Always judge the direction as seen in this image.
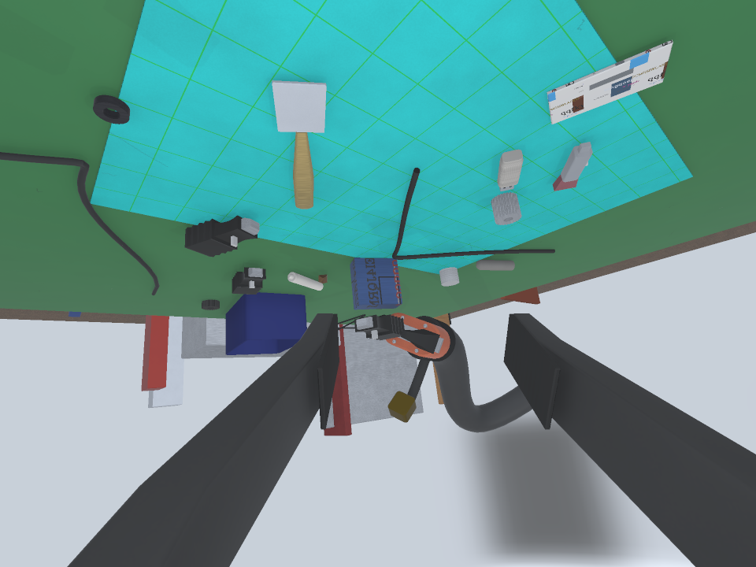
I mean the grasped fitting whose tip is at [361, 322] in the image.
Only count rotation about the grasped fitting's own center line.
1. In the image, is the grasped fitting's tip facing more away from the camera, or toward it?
Toward
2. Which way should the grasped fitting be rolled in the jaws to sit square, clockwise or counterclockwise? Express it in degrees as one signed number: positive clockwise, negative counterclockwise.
29
